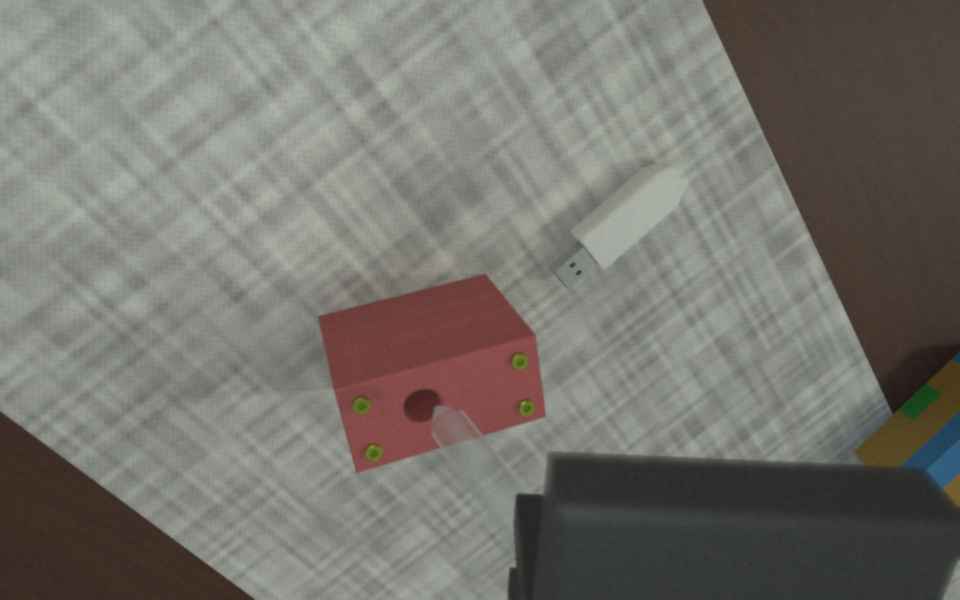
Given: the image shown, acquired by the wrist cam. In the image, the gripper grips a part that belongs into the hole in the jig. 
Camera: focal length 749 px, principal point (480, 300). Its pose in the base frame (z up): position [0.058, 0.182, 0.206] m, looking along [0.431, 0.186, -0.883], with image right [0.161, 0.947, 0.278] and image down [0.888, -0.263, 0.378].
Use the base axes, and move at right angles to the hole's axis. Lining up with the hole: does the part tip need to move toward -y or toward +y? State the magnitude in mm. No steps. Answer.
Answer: 3 mm -y
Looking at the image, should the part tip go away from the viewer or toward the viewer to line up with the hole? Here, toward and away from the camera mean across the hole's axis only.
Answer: away
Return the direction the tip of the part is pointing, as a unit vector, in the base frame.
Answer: [0.02, -0.11, -0.99]
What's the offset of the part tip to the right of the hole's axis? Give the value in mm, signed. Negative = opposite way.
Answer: 3
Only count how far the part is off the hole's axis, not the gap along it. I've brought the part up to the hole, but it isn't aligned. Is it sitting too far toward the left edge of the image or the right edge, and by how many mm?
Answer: The right edge, 3 mm
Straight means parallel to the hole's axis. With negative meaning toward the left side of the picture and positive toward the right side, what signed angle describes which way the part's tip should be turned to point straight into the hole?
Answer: +7°
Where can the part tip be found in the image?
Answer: (438, 409)
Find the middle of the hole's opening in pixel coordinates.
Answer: (422, 407)
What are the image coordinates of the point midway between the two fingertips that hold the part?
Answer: (548, 546)
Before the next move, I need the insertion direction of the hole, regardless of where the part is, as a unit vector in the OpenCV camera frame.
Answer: [-0.28, -0.38, 0.88]
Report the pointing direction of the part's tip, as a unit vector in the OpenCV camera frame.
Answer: [-0.38, -0.33, 0.86]
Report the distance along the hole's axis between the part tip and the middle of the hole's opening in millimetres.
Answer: 10 mm
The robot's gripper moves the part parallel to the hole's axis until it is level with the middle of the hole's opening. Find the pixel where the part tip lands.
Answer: (429, 390)
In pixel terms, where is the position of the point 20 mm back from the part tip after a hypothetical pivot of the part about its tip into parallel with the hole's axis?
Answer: (459, 456)
